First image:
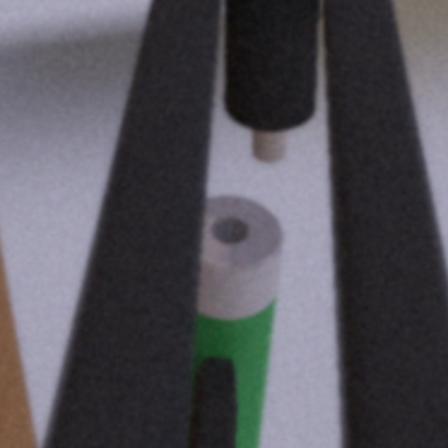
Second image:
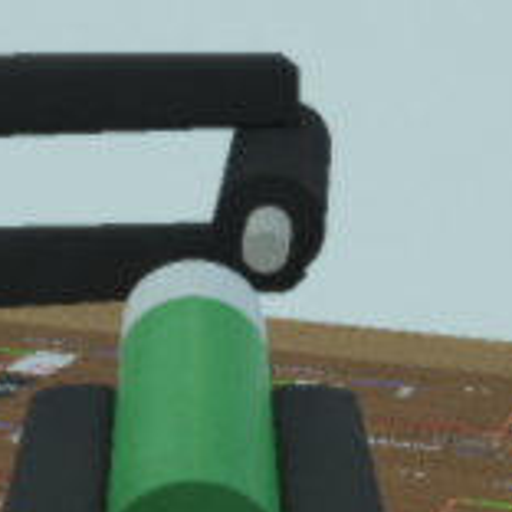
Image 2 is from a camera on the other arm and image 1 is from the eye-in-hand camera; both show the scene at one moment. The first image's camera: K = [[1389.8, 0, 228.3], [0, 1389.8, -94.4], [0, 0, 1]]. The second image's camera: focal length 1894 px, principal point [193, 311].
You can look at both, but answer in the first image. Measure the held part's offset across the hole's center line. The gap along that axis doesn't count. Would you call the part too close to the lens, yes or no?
No

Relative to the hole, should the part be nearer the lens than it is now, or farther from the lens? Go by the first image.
Nearer

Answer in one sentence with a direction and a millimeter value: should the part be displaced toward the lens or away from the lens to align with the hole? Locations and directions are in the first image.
It should be displaced 6.8 mm toward the lens.

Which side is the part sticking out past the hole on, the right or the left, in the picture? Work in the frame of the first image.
right

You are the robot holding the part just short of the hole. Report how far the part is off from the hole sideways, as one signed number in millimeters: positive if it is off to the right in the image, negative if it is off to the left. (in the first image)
+3.6 mm

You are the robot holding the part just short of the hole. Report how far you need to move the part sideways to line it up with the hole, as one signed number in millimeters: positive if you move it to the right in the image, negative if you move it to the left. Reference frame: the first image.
-3.6 mm

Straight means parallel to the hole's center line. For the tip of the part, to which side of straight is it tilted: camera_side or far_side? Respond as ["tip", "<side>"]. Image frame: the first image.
["tip", "camera_side"]

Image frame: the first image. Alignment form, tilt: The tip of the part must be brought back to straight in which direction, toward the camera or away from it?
The tip must be brought back 5° away from the camera.

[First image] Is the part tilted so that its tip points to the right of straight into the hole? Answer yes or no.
yes
